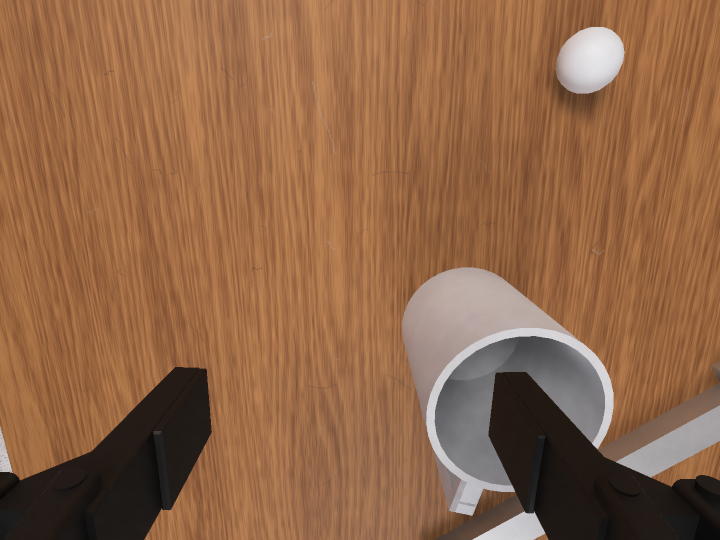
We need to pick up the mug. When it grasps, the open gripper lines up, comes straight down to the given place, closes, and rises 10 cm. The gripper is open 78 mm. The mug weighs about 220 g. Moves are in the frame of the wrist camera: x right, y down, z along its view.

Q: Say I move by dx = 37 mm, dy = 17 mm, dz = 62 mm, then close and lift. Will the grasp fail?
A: No

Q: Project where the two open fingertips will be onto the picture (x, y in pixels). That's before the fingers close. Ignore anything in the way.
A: [350, 393] and [533, 396]

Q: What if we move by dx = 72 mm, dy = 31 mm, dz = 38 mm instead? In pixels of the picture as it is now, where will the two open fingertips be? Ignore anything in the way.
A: [442, 451] and [653, 453]

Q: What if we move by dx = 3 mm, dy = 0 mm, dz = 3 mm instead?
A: [225, 397] and [499, 400]

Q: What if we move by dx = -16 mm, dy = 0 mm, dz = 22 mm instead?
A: [186, 379] and [422, 382]

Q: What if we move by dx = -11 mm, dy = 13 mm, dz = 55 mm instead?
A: [232, 389] and [423, 391]
